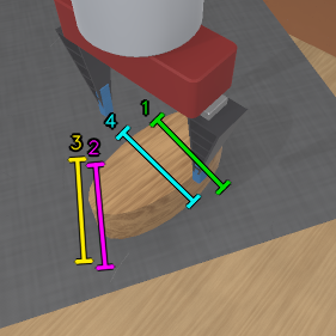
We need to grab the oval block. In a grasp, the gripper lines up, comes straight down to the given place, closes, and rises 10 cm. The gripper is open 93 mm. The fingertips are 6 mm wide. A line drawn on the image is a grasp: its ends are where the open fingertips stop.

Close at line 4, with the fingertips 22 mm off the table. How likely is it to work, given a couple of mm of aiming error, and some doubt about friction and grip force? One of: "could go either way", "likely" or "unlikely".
likely
